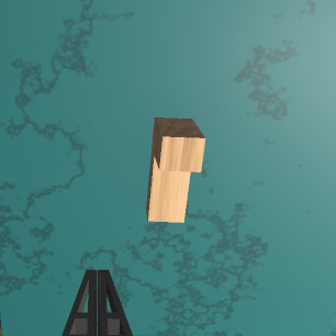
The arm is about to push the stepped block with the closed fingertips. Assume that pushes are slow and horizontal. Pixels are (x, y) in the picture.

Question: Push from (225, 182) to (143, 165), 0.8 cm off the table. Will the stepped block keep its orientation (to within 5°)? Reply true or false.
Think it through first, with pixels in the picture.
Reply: In the picture, it goes mostly left.
The center of mass is at (172, 163). Projected to the push's height, it's at (170, 159).
The push's line passes below the center of mass.
Pushing left, below the center of mass, turns it clockwise.
Answer: false
